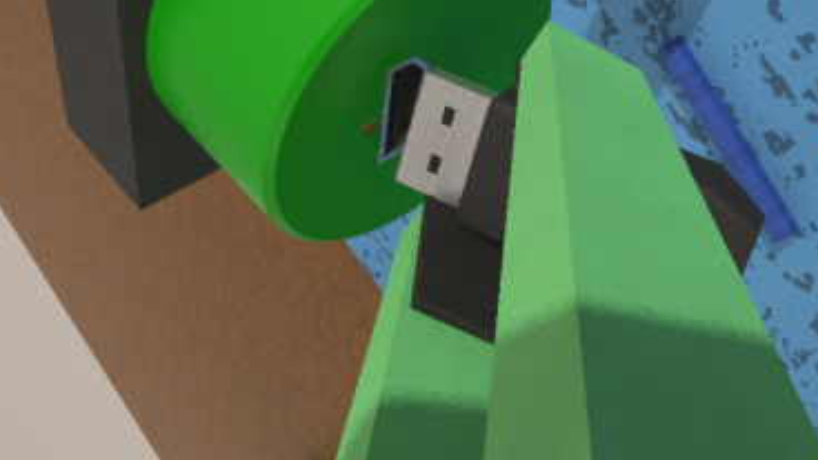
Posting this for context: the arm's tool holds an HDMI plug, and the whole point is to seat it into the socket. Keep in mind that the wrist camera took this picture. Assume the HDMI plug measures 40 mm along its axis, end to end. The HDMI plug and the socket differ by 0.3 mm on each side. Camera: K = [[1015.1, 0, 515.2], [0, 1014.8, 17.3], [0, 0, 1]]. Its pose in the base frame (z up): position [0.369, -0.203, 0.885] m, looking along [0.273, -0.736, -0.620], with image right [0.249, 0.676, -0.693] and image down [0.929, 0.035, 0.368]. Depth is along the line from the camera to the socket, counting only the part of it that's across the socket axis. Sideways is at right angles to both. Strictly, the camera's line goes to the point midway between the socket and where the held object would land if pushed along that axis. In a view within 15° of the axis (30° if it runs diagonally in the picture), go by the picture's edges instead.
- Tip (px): (417, 120)
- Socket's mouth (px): (403, 107)
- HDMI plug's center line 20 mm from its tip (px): (572, 188)
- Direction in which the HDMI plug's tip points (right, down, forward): [-0.90, -0.35, 0.27]
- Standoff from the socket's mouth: 4 mm
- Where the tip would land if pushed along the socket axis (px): (395, 101)

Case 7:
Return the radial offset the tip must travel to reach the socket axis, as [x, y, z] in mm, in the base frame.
[1.7, -1.1, -1.6]

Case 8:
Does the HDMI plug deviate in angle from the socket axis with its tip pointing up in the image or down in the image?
Down

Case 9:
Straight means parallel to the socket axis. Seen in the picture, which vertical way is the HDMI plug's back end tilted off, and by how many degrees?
Up, 17°

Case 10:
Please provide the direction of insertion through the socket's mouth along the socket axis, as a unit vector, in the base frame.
[-0.54, -0.84, 0.00]

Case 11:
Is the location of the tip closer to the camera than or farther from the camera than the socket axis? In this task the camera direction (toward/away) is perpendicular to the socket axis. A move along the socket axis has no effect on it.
Closer

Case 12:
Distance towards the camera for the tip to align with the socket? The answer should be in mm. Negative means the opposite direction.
-3

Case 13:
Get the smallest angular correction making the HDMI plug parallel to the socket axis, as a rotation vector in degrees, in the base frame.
[16, -10, -2]

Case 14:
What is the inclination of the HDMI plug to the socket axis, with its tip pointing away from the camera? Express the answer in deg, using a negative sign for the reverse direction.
-9

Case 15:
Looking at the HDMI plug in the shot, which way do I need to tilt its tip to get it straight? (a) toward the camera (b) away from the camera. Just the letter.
b

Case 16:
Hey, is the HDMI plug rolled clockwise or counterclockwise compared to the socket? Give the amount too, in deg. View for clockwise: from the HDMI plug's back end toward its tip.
23° clockwise
